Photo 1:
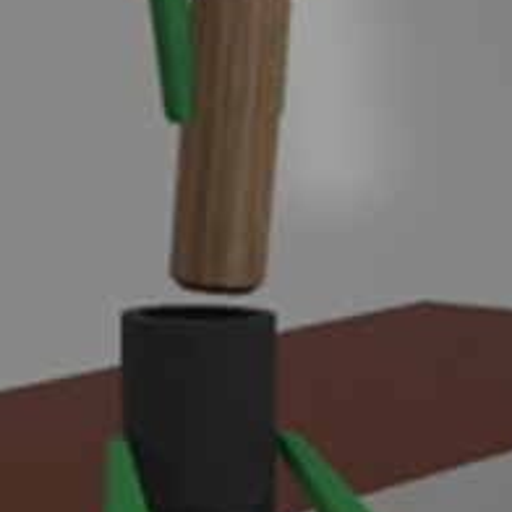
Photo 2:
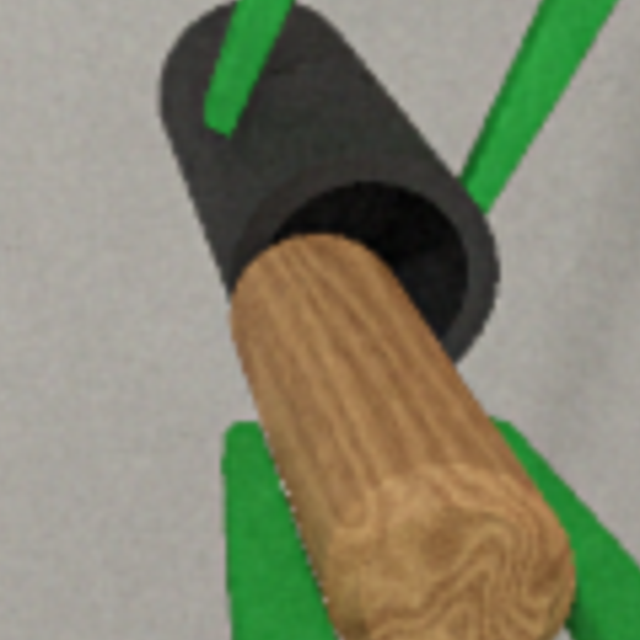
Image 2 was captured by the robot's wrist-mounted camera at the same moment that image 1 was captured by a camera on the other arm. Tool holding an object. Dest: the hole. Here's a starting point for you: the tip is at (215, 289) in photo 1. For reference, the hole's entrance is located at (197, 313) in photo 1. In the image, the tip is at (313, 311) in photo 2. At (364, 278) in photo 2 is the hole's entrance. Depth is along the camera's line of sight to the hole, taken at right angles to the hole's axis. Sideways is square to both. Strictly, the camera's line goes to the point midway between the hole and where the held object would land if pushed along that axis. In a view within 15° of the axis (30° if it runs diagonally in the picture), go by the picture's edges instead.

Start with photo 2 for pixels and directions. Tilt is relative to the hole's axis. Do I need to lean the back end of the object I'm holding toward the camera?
No.
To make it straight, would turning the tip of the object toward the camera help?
Yes
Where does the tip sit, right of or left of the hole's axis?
left
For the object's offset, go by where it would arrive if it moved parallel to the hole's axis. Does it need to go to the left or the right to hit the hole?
right
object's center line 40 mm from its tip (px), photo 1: (236, 38)
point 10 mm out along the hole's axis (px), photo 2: (389, 322)
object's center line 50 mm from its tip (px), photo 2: (434, 552)
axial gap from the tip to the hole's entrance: 3.3 mm
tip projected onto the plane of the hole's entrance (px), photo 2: (306, 298)
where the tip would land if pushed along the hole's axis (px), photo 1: (215, 309)
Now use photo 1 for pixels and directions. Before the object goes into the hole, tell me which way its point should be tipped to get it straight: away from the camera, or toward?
Toward
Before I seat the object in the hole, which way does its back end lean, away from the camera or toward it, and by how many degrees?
Toward the camera, by 3 degrees.
